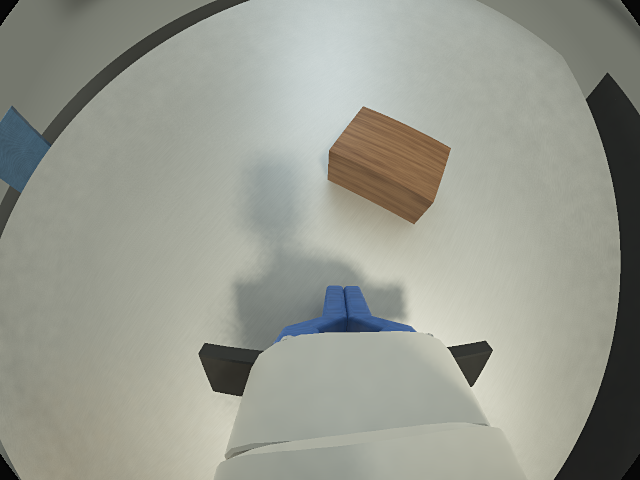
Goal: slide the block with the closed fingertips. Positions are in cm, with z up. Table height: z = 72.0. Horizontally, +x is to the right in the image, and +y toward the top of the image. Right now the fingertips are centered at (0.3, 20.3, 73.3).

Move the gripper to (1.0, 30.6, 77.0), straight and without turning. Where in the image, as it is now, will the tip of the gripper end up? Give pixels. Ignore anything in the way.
(353, 79)

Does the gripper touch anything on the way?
No
